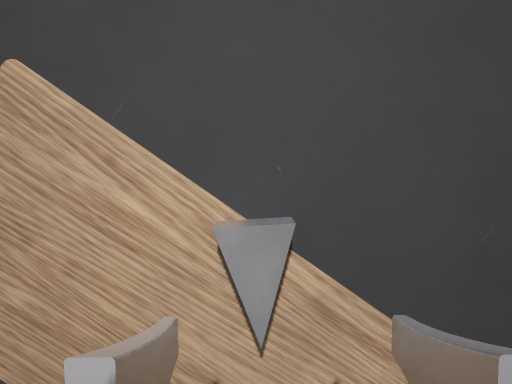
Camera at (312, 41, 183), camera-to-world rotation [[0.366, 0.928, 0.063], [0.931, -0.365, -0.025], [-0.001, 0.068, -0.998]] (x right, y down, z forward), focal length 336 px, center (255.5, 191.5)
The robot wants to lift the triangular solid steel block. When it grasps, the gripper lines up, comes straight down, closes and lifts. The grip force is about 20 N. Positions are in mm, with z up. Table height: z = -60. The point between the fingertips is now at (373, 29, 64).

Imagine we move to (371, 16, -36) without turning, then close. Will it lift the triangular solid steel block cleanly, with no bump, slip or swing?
Yes
